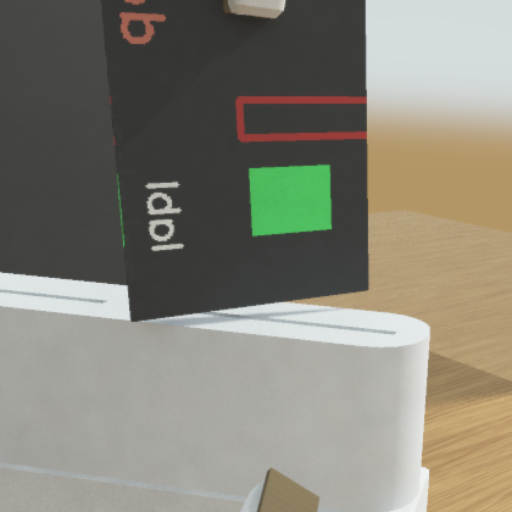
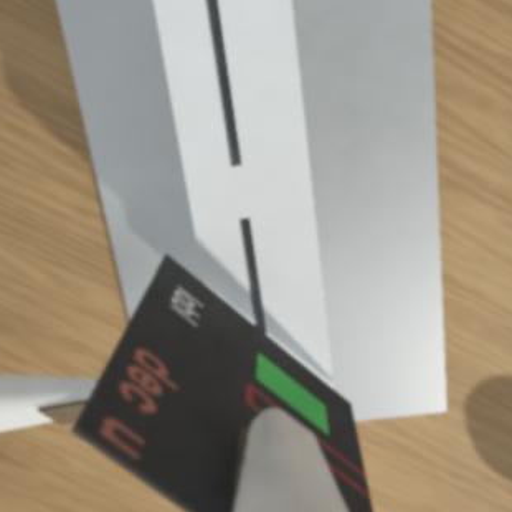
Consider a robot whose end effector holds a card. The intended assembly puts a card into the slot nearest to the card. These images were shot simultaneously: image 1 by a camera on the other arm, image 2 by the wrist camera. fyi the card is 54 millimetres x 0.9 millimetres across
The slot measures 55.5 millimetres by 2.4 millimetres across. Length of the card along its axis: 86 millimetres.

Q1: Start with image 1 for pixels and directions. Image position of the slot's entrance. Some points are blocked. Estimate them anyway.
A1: (270, 319)

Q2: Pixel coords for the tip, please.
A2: (258, 305)

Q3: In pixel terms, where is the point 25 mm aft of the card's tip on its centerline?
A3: (252, 188)

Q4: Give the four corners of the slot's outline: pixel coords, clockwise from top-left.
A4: (147, 308), (152, 305), (396, 331), (394, 334)

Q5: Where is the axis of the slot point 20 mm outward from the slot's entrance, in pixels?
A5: (270, 228)

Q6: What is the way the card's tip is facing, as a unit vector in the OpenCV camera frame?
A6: [0.00, 0.96, 0.27]

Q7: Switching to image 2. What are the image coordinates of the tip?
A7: (261, 332)

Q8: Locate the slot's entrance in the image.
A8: (262, 338)

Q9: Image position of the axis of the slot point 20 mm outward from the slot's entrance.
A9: (260, 375)

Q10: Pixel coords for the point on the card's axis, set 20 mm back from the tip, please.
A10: (259, 364)

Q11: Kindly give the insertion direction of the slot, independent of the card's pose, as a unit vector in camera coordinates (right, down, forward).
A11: [0.02, -0.47, 0.88]

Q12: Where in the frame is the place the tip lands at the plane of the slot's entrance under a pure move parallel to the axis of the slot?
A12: (261, 327)

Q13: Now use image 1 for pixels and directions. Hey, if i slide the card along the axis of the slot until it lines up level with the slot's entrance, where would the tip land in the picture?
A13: (258, 318)

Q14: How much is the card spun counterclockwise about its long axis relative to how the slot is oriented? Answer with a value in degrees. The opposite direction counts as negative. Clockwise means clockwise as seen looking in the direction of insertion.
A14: 42

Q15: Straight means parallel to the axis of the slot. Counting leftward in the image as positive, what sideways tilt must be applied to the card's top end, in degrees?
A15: -3°

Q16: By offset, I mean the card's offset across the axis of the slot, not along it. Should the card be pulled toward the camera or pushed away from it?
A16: pulled

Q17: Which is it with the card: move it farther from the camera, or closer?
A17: Move it closer to the camera, 1.1 mm.

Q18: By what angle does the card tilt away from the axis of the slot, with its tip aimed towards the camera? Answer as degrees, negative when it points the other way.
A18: 2

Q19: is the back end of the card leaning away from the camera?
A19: yes

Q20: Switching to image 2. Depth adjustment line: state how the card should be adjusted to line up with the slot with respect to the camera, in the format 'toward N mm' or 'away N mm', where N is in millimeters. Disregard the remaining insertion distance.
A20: away 2.7 mm

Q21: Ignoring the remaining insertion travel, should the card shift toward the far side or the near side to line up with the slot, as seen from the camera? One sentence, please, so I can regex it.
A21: It should shift toward the far side.
